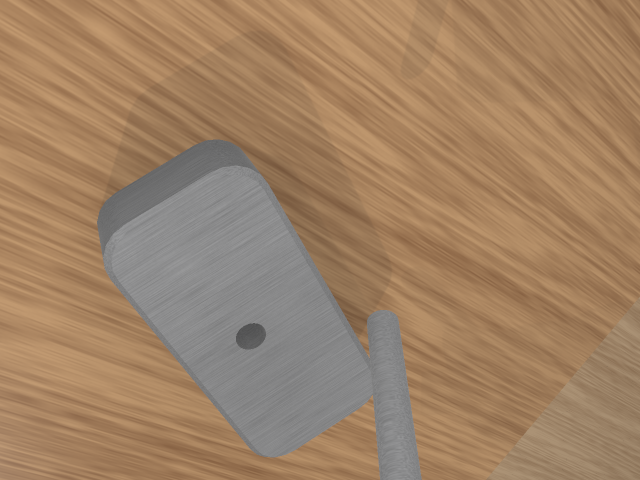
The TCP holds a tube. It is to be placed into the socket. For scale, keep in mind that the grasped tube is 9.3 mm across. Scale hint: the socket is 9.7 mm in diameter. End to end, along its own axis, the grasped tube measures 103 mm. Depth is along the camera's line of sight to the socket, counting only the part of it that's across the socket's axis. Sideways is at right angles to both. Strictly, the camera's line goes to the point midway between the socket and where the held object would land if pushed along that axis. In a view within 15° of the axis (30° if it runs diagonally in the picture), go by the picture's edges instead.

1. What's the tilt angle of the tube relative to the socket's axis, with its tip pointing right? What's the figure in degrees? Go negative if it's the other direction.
21

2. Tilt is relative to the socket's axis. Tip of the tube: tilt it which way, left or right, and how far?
21° to the left
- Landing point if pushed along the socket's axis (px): (352, 283)
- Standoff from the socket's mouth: 23.1 mm
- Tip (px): (382, 322)
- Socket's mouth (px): (251, 336)
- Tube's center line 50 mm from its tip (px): (398, 462)
